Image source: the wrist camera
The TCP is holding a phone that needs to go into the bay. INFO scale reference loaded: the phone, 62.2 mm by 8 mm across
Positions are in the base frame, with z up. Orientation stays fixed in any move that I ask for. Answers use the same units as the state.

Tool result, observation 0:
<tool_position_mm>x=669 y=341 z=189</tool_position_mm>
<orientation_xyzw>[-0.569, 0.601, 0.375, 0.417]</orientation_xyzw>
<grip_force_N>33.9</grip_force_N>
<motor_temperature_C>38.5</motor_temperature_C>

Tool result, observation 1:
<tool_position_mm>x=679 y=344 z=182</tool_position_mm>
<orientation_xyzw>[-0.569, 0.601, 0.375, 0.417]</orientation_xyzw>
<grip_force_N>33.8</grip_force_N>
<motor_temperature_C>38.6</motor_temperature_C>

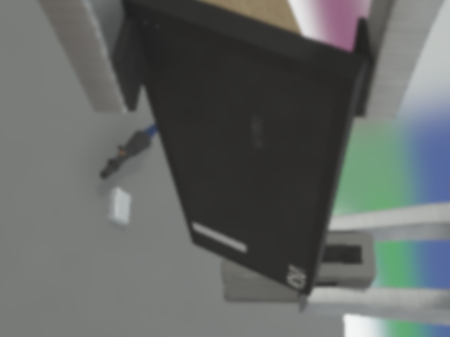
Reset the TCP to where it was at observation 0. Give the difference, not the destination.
x=-10 y=-3 z=7
